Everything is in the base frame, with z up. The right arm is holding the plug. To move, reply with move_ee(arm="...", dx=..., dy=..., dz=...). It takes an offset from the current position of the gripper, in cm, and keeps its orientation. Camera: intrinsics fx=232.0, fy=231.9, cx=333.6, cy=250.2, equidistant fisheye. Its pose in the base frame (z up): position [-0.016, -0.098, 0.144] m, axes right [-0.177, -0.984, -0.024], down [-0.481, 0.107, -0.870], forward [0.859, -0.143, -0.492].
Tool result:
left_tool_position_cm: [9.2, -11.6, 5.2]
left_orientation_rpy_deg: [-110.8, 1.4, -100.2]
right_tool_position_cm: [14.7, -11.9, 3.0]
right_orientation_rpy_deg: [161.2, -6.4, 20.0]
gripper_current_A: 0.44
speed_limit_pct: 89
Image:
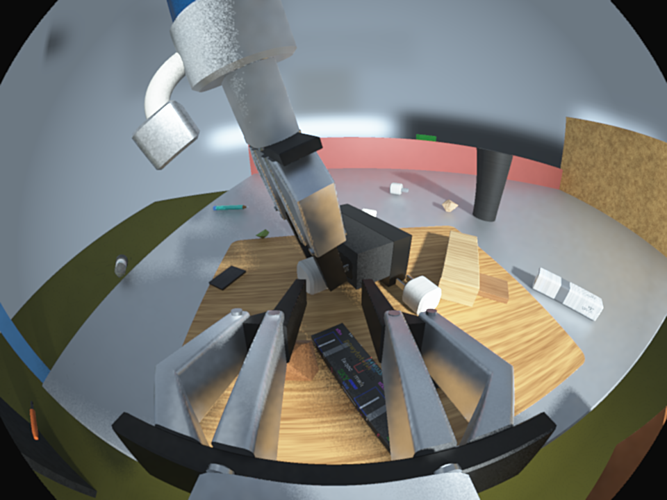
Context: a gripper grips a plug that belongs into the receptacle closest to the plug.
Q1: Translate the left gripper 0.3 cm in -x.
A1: move_ee(arm="left", dx=-0.3, dy=0.0, dz=0.0)
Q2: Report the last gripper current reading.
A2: 0.44 A
